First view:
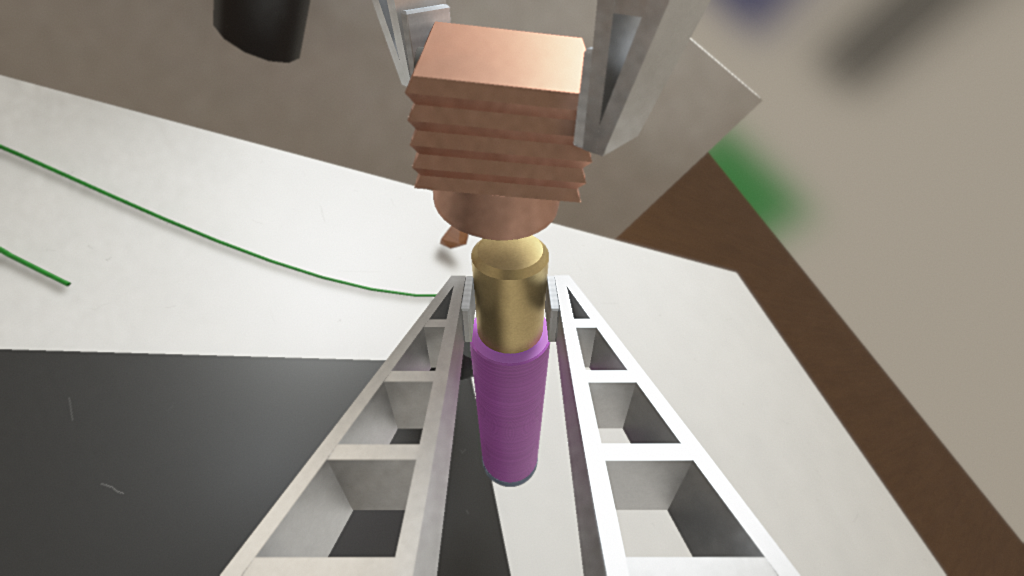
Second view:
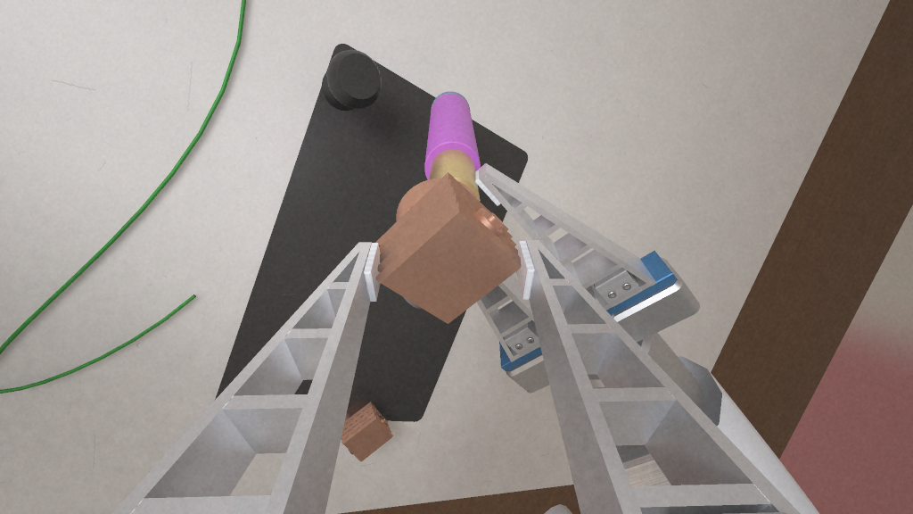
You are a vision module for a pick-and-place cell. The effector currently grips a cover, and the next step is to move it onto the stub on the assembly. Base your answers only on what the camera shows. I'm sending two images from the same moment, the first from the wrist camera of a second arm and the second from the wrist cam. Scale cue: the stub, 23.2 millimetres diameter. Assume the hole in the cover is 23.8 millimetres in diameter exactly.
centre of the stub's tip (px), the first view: (510, 248)
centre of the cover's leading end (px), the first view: (496, 199)
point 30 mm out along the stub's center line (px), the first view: (510, 149)
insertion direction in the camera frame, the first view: [0.00, 0.72, 0.69]
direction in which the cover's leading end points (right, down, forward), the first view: [-0.10, 0.65, 0.75]
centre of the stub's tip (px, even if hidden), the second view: (454, 203)
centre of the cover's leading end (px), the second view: (439, 217)
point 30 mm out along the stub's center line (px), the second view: (455, 242)
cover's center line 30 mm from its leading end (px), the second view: (449, 262)
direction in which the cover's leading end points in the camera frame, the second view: [-0.16, -0.61, 0.78]
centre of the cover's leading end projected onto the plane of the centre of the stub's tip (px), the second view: (439, 201)
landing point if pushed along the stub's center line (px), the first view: (497, 238)
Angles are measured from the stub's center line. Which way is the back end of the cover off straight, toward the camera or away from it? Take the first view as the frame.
Toward the camera, by 6°.
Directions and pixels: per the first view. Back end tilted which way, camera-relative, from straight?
Toward the camera.
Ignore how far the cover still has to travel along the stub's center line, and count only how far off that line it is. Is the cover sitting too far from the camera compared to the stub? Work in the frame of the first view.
Yes
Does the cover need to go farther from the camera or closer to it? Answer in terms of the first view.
Closer to the camera, by 5.3 mm.
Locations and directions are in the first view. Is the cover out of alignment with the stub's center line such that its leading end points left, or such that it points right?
left
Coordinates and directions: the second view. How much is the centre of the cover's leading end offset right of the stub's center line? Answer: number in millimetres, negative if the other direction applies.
-6.3
